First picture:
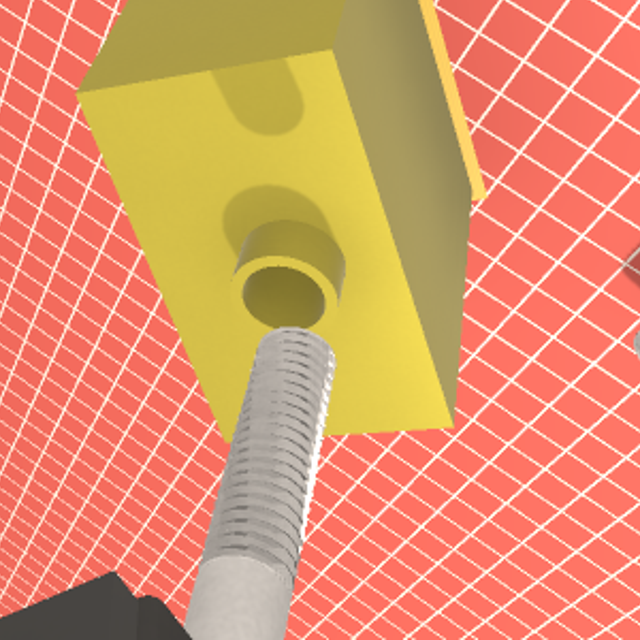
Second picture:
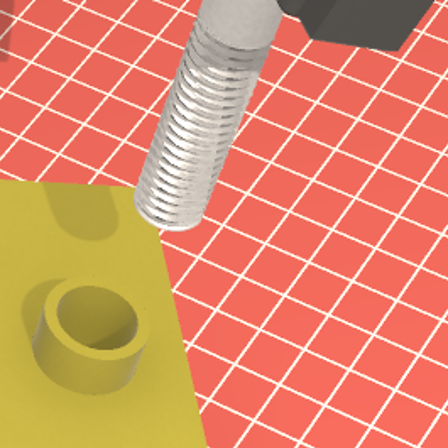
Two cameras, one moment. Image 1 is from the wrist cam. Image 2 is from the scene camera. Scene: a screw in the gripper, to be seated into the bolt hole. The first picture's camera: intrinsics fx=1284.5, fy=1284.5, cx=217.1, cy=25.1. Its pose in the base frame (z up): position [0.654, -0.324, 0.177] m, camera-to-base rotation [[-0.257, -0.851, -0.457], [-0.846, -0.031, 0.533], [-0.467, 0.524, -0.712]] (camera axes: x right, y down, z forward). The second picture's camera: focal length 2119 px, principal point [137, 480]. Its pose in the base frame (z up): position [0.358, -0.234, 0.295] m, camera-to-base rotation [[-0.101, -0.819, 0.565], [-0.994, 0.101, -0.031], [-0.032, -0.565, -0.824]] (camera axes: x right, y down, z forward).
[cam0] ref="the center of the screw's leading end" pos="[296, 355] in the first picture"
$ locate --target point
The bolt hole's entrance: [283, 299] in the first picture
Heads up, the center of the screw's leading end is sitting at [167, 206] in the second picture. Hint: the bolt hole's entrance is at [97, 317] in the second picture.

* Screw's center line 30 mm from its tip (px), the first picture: [248, 565]
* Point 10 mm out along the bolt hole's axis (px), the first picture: [270, 351]
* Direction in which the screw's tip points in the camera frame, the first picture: [0.21, -0.50, 0.84]
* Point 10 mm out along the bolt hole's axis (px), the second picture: [115, 269]
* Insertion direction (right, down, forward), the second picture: [-0.25, 0.59, 0.77]
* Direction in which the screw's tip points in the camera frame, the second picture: [-0.25, 0.59, 0.77]
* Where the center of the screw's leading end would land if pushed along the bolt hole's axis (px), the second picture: [135, 289]
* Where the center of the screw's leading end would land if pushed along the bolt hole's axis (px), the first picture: [317, 263]
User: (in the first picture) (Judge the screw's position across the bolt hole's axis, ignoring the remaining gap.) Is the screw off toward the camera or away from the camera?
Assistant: toward the camera
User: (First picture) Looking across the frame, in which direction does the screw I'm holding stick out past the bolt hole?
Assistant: To the right.
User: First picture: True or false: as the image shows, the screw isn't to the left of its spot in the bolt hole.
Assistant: True
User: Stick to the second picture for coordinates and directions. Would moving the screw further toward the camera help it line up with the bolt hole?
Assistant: Yes
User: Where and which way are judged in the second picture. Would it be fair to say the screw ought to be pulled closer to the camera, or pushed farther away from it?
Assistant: pulled
